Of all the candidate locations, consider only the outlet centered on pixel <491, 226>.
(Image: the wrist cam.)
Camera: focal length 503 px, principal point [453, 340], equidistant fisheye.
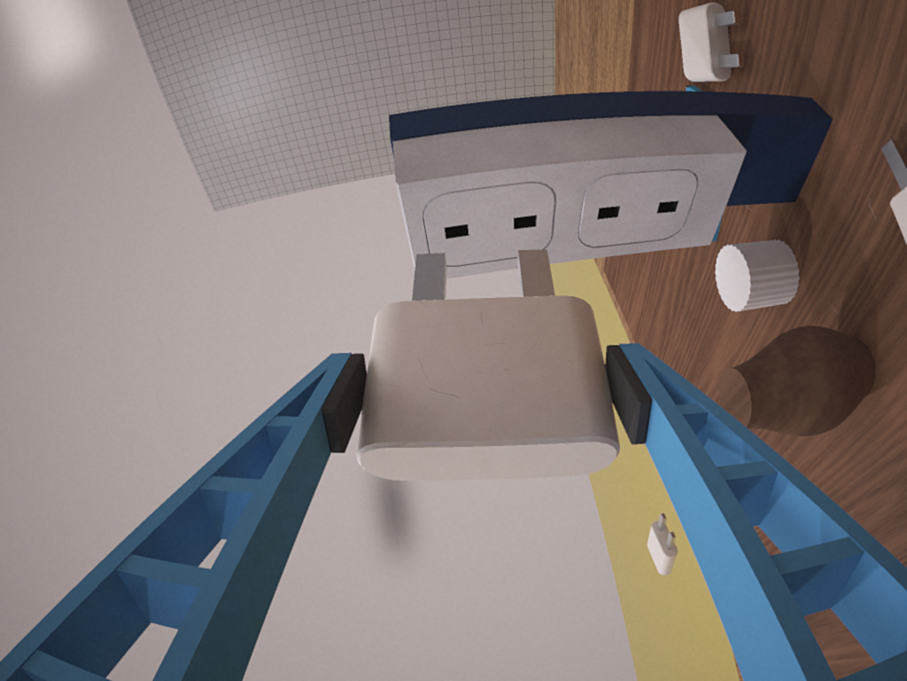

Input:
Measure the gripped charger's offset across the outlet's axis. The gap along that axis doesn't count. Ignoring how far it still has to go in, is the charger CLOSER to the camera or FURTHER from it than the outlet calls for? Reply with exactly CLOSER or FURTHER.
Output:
CLOSER
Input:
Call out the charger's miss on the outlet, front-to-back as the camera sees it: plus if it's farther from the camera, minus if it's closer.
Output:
-31 mm
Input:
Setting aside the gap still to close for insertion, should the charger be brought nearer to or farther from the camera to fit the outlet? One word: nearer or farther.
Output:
farther
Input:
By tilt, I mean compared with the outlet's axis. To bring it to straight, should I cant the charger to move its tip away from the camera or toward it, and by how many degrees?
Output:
Tip toward the camera, 7°
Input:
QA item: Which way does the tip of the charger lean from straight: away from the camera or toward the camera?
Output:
The tip leans 7° away from the camera.
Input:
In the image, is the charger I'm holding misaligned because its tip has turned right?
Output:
Yes
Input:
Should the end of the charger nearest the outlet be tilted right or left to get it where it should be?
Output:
left
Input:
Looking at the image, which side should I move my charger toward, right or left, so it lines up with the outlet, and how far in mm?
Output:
Right, 4 mm
